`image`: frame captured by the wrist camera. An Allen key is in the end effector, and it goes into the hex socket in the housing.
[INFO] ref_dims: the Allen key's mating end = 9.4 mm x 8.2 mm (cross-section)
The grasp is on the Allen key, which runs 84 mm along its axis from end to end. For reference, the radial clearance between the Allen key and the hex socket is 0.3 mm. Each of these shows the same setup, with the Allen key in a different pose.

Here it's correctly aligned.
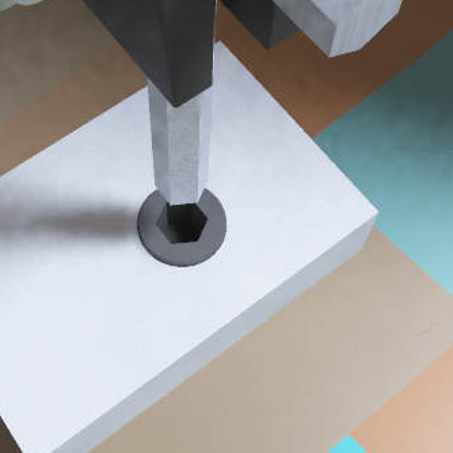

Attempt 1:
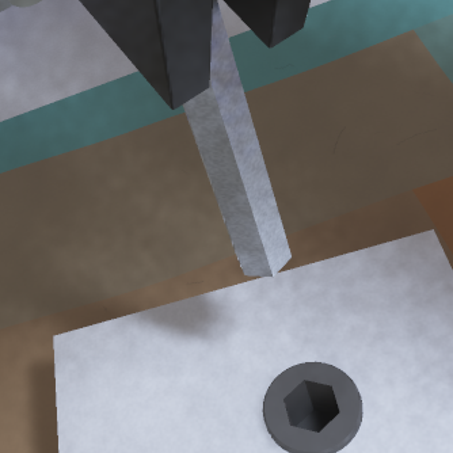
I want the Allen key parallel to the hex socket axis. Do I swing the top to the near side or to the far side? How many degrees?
2° to the near side
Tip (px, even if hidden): (264, 257)

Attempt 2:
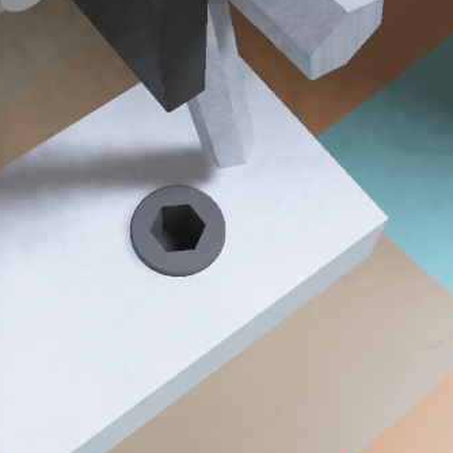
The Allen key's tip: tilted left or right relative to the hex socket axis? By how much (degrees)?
8° right
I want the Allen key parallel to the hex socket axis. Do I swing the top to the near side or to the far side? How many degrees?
7° to the far side
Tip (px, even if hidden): (229, 146)

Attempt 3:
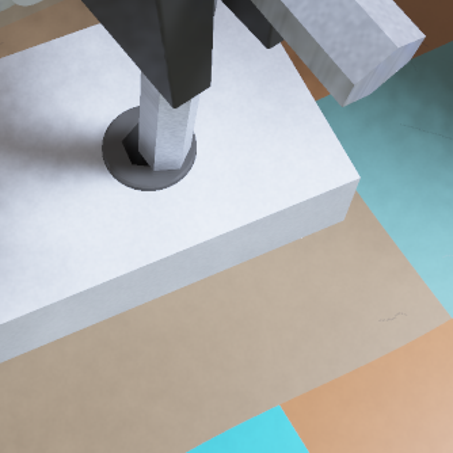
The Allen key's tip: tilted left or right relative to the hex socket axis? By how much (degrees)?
3° left
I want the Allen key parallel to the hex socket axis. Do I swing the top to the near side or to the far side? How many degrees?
7° to the far side
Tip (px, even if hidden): (164, 149)

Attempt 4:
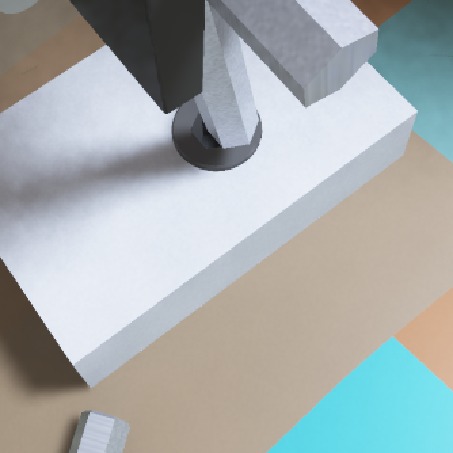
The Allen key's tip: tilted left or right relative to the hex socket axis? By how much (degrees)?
5° right
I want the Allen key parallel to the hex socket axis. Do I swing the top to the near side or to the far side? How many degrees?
9° to the far side
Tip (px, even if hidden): (233, 126)

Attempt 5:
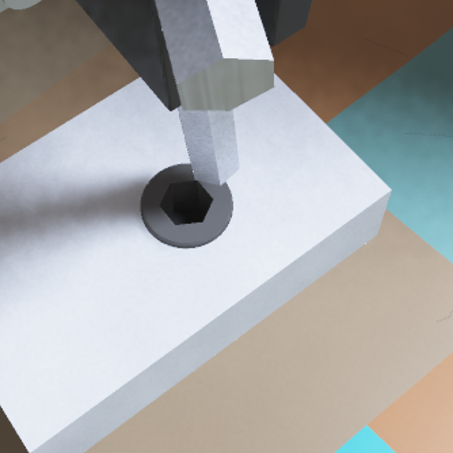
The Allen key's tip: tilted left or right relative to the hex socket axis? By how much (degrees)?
4° right
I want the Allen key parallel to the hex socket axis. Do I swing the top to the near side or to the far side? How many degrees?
7° to the far side
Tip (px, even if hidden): (214, 163)

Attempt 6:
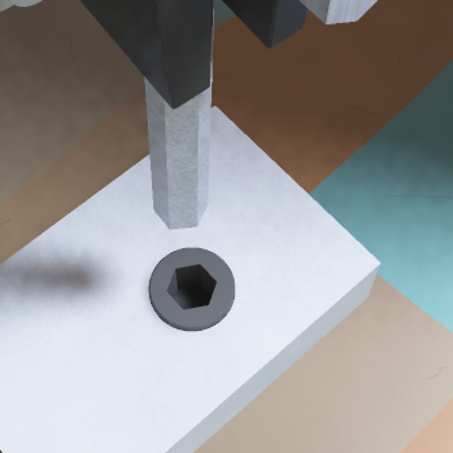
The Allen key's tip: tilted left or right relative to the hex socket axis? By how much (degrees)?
2° left
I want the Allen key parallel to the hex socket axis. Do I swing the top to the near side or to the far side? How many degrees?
3° to the near side
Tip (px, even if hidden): (180, 209)

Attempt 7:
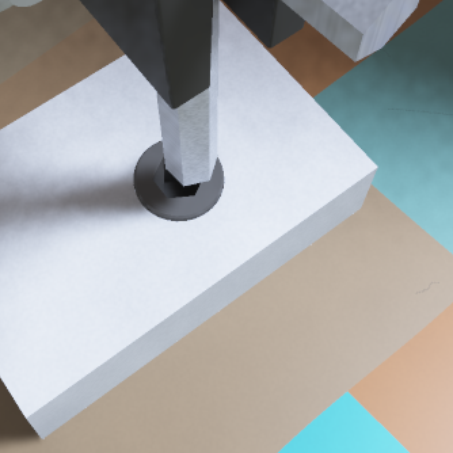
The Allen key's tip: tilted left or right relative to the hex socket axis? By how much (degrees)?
2° right
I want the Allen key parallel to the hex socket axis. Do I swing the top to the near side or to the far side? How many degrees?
4° to the far side
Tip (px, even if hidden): (191, 163)
